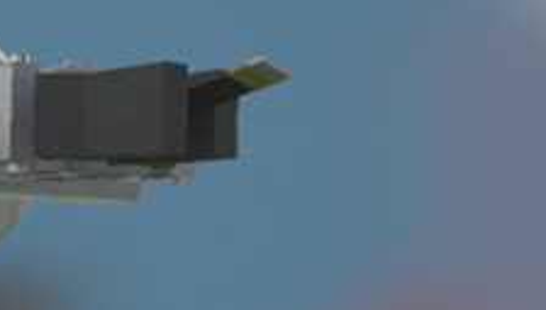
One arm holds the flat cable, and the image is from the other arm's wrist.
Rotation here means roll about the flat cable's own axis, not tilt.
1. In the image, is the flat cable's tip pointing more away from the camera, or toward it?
Toward

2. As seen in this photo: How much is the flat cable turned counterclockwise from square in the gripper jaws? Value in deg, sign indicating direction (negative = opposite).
-19
